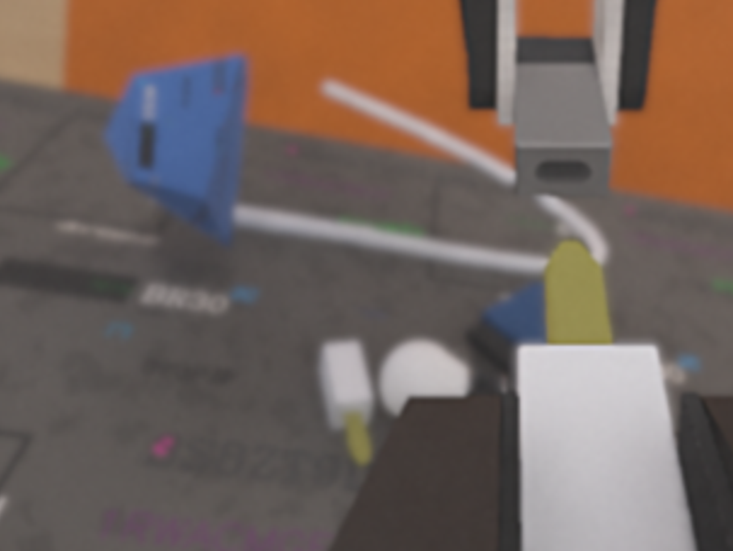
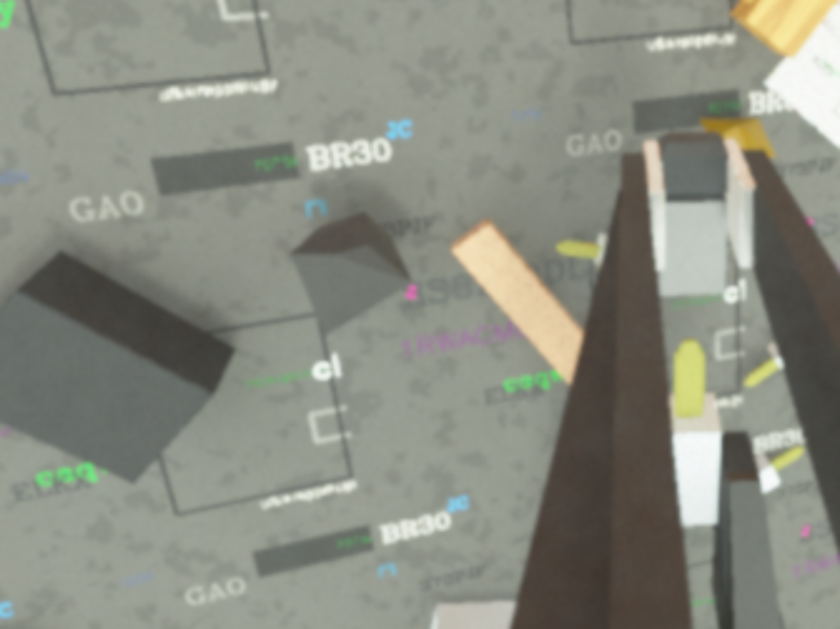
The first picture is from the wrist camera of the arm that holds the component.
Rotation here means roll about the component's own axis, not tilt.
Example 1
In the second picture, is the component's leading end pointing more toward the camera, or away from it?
Toward

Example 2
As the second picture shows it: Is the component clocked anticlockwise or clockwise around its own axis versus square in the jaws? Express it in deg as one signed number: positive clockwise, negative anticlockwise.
0.0
